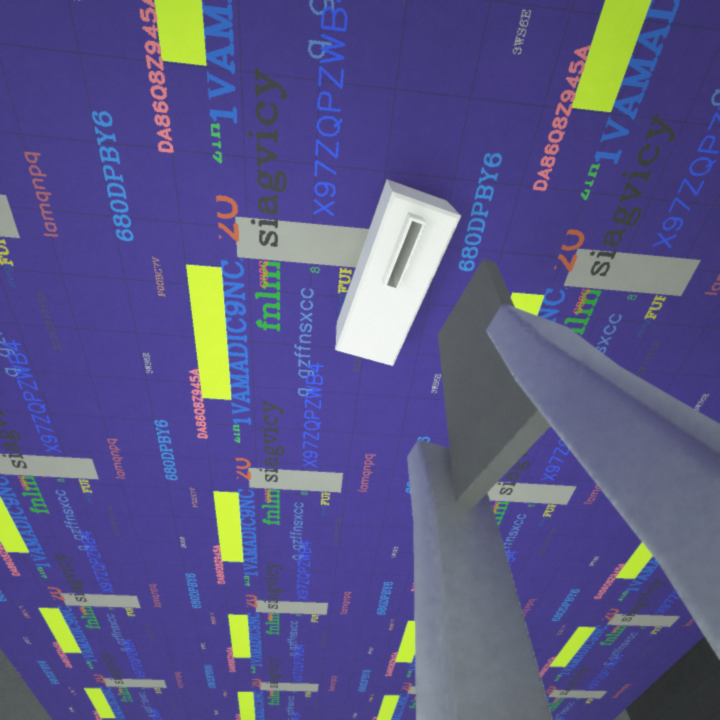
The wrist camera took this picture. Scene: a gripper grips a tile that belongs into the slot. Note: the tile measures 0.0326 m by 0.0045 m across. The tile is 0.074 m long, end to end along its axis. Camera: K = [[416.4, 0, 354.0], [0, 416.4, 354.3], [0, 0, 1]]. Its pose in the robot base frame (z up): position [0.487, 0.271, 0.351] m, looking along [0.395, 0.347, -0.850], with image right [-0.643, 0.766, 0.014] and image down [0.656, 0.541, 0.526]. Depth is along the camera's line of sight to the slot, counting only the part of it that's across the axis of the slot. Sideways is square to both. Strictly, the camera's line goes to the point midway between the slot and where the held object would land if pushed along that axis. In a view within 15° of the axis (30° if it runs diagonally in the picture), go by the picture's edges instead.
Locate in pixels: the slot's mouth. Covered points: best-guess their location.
[403, 256]
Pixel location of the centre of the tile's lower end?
[464, 300]
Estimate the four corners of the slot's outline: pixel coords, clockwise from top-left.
[412, 220], [422, 224], [396, 288], [386, 285]
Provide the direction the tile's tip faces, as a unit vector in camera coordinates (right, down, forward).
[0.11, -0.56, 0.82]
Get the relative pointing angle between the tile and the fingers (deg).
7°
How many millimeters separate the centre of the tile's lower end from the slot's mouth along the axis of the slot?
60.7 mm
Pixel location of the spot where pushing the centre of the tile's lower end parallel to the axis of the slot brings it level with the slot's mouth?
[434, 248]
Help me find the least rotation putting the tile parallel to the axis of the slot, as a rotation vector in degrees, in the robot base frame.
[-4, -7, 0]
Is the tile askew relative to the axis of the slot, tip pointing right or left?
Right
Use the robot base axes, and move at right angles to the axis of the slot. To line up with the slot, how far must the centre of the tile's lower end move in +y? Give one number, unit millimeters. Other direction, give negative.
-8.6
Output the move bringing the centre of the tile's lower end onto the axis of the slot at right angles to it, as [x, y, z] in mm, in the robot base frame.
[12.3, -8.6, 0.0]
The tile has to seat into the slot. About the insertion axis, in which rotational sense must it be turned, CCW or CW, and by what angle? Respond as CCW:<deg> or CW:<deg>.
CCW:3
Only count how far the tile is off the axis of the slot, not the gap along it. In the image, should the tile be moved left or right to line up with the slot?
Left
